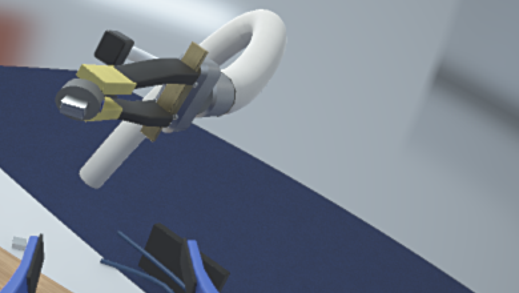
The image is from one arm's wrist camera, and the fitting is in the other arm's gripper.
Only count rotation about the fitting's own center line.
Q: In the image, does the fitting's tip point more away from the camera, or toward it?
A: toward

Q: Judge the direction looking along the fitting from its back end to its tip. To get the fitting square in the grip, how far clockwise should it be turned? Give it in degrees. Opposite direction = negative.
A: -12

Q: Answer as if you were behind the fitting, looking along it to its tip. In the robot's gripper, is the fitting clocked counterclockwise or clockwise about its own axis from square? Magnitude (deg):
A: 12° clockwise

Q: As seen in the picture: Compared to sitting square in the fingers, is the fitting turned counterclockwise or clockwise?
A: counterclockwise
